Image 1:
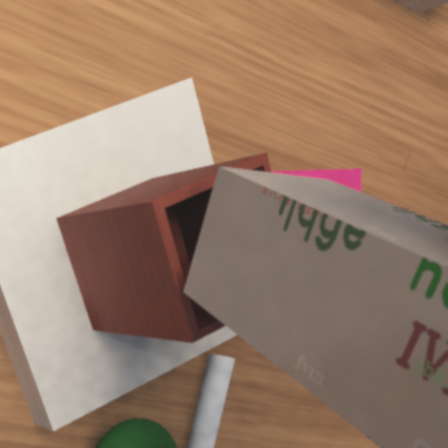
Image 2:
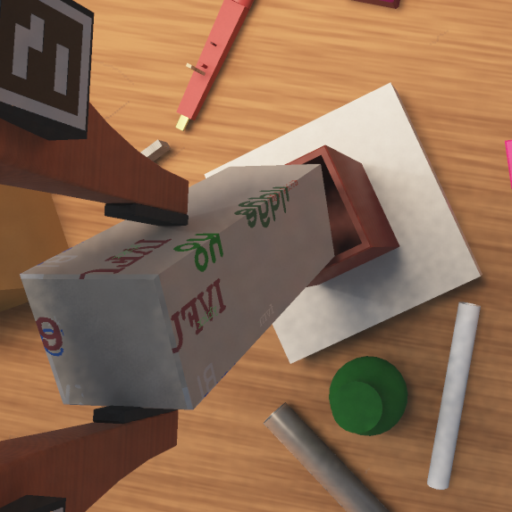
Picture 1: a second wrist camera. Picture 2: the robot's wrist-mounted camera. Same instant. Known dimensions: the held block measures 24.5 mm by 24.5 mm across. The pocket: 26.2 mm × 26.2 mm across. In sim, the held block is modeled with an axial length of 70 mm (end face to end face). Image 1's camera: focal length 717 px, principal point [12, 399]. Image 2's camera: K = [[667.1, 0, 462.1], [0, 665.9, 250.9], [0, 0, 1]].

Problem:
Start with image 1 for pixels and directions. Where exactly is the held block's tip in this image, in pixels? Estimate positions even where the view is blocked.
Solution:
[253, 235]
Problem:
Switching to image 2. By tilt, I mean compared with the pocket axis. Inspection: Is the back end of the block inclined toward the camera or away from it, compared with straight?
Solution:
The back end is inclined 3° away from the camera.
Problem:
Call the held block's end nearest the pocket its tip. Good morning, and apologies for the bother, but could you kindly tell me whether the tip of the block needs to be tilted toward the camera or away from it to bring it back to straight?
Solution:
Away
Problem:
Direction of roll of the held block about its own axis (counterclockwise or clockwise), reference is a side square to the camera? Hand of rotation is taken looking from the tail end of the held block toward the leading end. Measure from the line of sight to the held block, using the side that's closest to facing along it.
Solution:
Clockwise
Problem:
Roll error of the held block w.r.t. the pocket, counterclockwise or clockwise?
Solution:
Clockwise
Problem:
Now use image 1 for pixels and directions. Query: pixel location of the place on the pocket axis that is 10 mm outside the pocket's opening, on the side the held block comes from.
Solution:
[265, 245]
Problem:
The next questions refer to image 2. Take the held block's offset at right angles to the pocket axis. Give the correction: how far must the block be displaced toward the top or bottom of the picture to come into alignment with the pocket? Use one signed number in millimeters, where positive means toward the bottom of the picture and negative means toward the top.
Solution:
+1.7 mm
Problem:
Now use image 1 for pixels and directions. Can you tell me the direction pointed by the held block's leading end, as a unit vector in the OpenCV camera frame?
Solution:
[-0.27, -0.49, 0.83]
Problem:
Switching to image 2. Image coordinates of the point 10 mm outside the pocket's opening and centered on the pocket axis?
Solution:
[285, 218]
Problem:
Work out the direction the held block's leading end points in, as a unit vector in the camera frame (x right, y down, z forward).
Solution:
[0.17, -0.37, 0.92]
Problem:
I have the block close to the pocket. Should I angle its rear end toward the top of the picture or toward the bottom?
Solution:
Top
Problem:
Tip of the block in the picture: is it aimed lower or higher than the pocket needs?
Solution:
higher
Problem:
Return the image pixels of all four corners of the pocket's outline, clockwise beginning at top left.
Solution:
[235, 196], [321, 154], [362, 243], [275, 284]
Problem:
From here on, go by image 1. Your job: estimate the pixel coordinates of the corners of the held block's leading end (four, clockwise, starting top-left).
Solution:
[219, 169], [322, 181], [282, 293], [185, 288]
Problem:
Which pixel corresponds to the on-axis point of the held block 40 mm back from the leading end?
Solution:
[398, 316]
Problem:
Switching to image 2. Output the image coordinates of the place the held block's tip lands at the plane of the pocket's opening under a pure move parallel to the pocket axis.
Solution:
[293, 212]
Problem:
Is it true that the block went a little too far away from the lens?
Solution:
Yes
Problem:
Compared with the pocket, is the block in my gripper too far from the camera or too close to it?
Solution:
It's too far from the camera.
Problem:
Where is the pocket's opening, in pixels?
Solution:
[298, 219]
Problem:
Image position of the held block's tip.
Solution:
[283, 211]
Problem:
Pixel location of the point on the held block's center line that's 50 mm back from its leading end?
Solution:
[174, 293]
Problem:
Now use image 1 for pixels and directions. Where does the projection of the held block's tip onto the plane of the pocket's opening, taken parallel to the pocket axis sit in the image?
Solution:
[226, 237]
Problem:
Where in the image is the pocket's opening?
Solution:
[231, 247]
